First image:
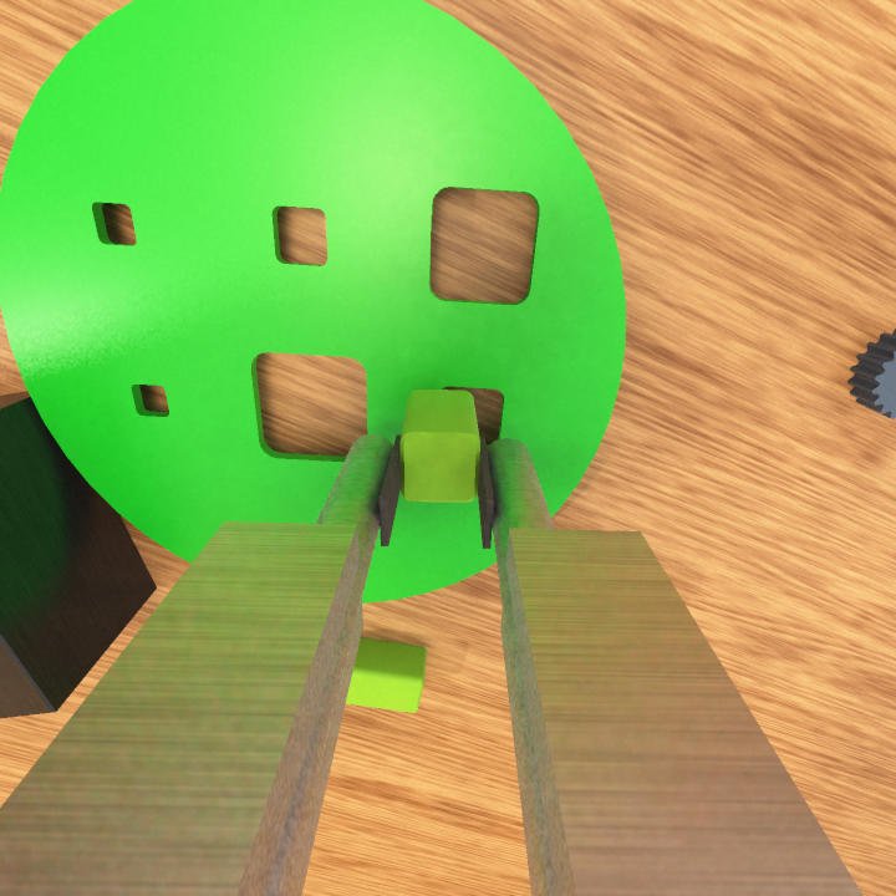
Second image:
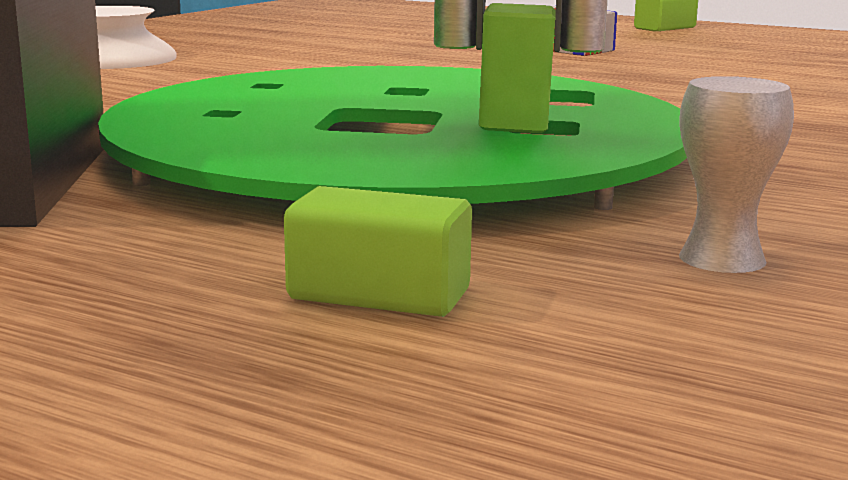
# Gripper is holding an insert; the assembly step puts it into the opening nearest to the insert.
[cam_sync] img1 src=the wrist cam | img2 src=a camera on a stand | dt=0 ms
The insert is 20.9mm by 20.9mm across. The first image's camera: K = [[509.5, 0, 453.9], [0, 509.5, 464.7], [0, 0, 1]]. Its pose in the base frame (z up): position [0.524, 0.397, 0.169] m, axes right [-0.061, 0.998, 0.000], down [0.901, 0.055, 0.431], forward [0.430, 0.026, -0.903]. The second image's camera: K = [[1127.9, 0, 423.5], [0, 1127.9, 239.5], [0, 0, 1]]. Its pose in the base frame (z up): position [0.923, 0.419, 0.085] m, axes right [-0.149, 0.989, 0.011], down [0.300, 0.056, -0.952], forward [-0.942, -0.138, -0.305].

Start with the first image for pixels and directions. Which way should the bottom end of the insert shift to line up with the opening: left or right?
right
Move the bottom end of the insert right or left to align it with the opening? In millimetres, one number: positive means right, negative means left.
9.5
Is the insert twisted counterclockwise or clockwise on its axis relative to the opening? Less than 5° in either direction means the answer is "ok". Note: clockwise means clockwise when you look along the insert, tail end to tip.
ok
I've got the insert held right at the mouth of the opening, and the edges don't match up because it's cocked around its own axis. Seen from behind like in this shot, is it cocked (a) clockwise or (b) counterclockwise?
b
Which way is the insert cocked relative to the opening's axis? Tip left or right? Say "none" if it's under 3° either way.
none
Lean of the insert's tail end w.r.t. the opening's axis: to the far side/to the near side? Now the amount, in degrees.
2° to the far side
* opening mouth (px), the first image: (469, 419)
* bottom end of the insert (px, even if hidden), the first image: (440, 419)
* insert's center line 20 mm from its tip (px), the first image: (440, 445)
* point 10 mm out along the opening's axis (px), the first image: (470, 430)
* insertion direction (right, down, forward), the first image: [0.00, -0.43, 0.90]
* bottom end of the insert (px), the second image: (513, 124)
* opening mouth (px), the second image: (544, 127)
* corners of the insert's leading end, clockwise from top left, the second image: (485, 115), (545, 118), (543, 133), (481, 129)
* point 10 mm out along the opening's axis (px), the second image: (546, 95)
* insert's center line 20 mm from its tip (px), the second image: (517, 59)
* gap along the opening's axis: 0.6 mm
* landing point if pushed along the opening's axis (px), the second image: (513, 126)
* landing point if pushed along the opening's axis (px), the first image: (440, 418)
